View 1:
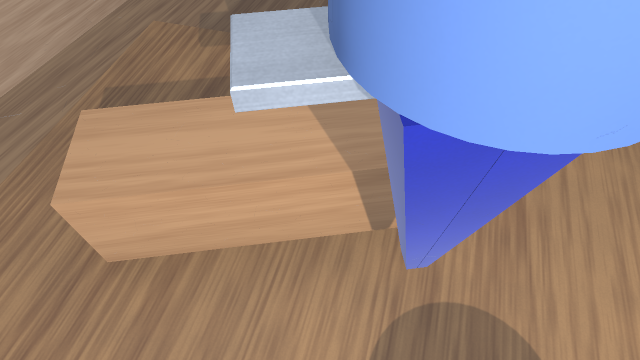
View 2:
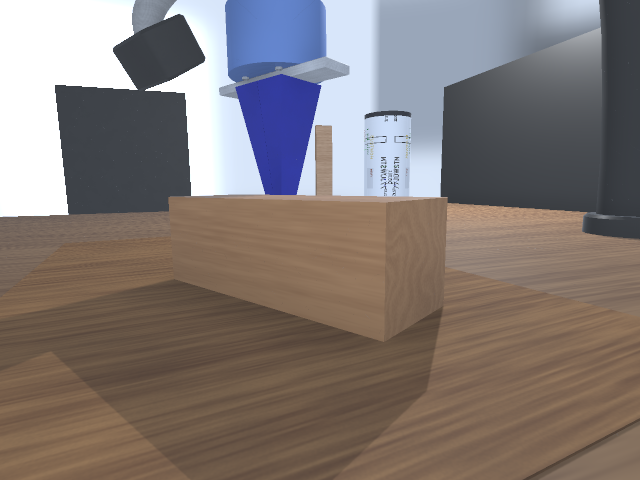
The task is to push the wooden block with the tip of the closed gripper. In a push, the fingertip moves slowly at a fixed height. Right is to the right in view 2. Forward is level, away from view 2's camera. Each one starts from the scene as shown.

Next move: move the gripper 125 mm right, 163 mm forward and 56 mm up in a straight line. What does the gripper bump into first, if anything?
The can

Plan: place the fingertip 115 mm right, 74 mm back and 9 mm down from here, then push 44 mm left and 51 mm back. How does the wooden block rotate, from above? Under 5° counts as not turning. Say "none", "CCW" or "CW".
CW
